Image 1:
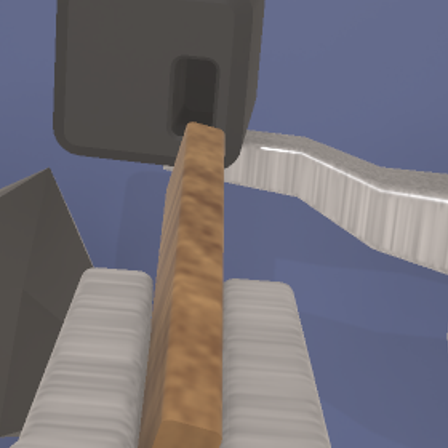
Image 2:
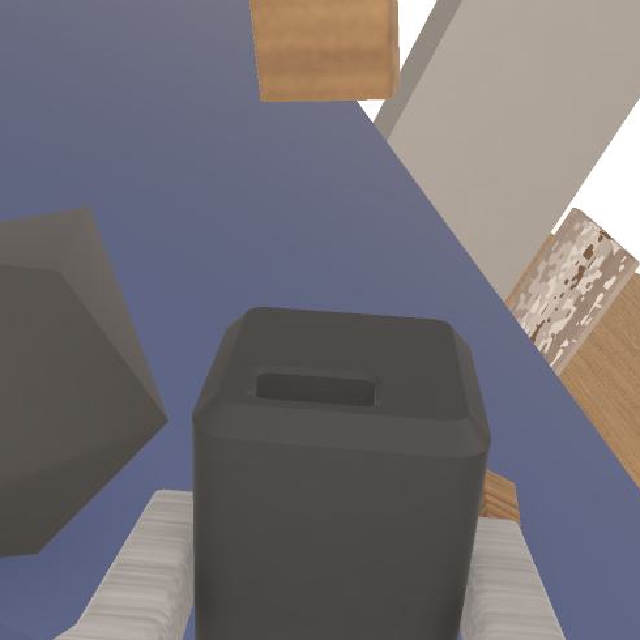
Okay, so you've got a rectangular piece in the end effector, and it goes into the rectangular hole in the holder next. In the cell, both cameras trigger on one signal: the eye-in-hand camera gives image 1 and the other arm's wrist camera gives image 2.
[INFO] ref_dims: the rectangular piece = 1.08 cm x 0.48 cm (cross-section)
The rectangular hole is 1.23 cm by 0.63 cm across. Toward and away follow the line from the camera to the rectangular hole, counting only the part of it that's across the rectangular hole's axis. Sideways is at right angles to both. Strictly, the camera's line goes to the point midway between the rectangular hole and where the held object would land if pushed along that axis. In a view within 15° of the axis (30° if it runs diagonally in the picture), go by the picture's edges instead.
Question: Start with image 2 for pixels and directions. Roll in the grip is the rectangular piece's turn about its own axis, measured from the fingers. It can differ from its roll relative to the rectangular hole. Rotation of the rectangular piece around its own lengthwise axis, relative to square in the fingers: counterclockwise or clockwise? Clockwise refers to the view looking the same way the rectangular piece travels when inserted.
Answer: Clockwise
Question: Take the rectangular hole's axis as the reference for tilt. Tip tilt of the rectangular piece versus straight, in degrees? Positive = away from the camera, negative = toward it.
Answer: +6°
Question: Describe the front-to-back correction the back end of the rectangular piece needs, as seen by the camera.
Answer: Leaning away from the camera
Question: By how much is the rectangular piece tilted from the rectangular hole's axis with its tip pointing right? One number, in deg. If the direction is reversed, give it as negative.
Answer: 8
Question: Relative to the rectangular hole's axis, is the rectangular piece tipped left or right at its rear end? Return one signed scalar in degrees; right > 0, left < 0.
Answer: -8
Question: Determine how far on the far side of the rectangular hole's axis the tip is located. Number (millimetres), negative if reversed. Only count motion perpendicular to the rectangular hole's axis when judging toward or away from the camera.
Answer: -4.1
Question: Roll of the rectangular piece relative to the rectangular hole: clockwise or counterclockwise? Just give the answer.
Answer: Clockwise
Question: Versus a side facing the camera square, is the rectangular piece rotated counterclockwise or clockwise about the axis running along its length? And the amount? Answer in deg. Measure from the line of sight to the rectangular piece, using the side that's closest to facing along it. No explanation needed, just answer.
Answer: 16 deg clockwise
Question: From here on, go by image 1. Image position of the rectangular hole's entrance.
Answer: [192, 99]
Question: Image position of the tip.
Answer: [194, 163]
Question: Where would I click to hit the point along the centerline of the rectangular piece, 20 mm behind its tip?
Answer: [189, 247]
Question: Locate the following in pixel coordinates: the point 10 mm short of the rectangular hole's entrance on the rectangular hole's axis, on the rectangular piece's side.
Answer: [183, 118]
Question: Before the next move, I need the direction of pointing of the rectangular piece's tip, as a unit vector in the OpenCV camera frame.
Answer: [0.10, -0.40, 0.91]
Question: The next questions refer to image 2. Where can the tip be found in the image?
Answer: [330, 92]
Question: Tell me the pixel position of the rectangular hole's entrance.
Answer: [315, 384]
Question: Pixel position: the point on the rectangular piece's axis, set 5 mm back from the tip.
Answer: [325, 27]
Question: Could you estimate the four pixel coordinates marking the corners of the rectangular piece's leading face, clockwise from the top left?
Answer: [258, 102], [276, 86], [402, 83], [389, 99]
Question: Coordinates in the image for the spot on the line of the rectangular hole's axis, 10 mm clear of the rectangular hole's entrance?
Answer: [320, 291]
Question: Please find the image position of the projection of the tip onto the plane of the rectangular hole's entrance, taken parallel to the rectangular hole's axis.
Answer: [311, 404]
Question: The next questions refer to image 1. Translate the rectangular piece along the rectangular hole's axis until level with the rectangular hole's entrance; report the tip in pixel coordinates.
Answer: [220, 102]
